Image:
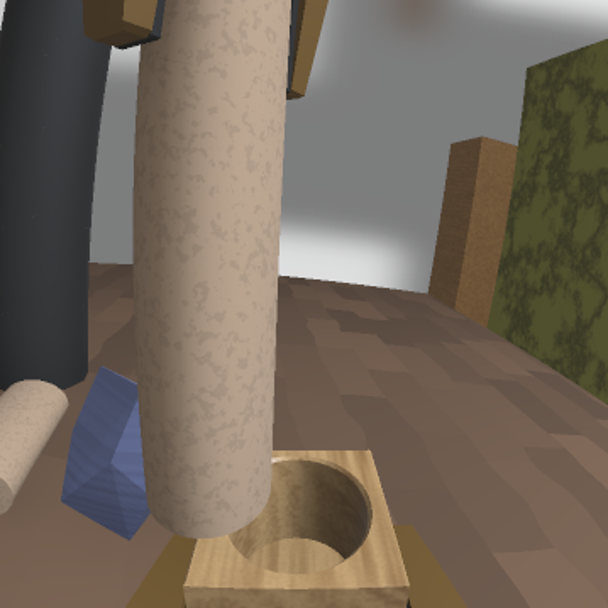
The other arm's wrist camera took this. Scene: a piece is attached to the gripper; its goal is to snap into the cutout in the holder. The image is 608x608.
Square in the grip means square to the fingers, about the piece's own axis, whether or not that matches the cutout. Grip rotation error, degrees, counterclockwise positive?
+32°

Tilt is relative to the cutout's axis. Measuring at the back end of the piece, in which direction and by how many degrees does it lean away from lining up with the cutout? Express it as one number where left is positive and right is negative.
-3°

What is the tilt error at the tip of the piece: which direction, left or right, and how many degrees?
Left, 3°

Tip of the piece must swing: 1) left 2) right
2

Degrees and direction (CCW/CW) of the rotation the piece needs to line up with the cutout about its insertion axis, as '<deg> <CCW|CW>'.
3 CW

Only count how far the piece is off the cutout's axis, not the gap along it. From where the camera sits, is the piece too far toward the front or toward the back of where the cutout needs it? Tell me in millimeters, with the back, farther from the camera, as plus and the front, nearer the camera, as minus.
+8 mm

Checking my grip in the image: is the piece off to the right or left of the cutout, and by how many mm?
Left, 18 mm

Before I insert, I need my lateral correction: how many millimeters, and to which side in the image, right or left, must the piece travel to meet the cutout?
18 mm, right
